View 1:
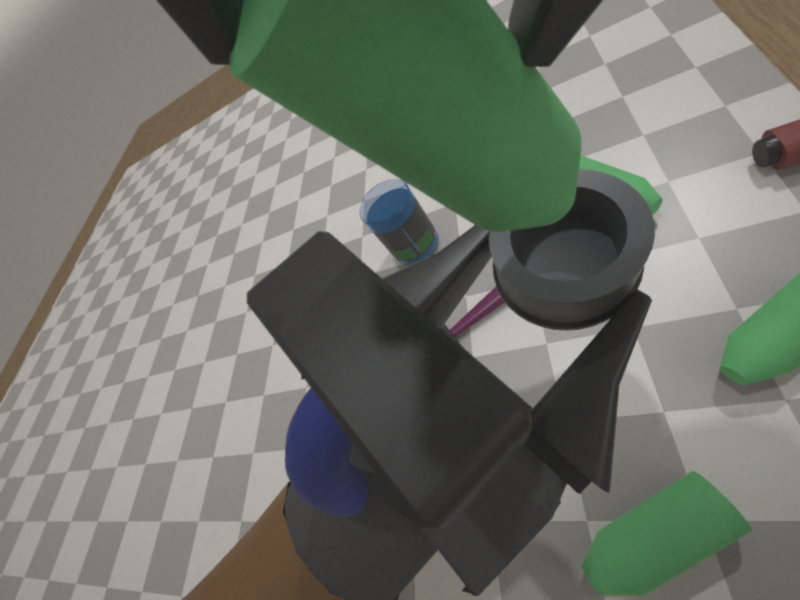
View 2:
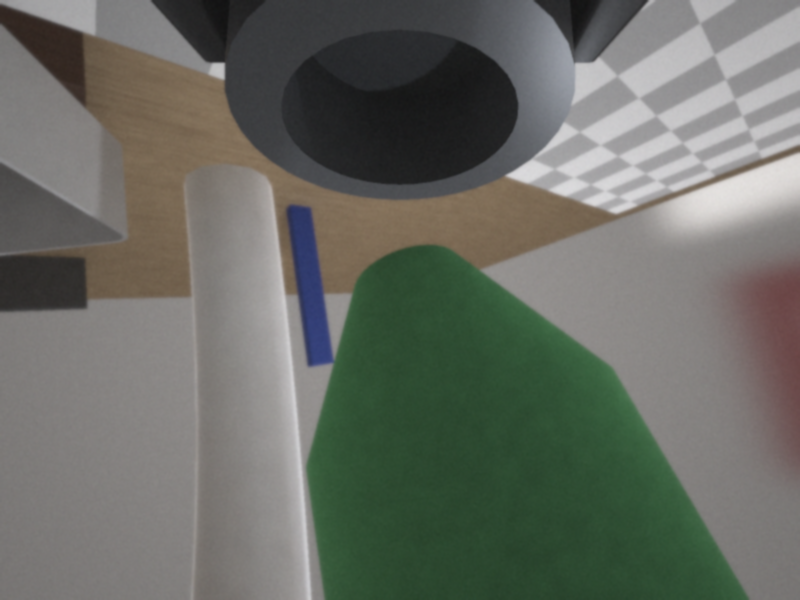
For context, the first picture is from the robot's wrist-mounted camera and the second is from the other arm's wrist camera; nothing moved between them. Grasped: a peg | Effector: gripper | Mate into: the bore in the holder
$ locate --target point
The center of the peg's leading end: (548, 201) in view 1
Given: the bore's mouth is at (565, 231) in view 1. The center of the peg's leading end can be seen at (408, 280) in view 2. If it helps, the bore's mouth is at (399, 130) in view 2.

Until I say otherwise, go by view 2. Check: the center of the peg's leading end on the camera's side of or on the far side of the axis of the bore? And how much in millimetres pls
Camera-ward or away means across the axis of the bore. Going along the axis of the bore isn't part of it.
6.1 mm to the camera's side
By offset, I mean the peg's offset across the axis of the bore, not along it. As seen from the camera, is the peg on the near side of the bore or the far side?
near
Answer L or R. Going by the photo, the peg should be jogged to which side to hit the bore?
L
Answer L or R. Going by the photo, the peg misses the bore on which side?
R
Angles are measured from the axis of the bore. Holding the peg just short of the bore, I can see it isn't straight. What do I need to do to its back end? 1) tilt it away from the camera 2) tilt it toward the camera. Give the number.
1
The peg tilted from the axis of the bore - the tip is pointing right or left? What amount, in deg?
16 degrees left
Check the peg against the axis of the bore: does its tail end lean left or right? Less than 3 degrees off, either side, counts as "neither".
right
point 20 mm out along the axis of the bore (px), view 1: (569, 189)
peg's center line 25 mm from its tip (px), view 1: (489, 148)
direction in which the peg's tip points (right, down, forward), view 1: [0.72, 0.22, 0.66]
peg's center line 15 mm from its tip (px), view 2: (455, 416)
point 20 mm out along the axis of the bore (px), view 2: (399, 275)
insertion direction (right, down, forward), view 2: [0.00, -0.99, 0.16]
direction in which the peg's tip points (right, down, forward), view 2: [-0.27, -0.84, 0.47]
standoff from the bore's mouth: 22.1 mm
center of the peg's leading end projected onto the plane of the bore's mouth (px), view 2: (407, 99)
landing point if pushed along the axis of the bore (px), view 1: (548, 245)
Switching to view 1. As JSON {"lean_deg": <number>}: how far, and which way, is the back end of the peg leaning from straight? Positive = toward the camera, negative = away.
{"lean_deg": 7}
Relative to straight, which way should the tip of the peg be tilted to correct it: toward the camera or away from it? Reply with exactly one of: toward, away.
toward
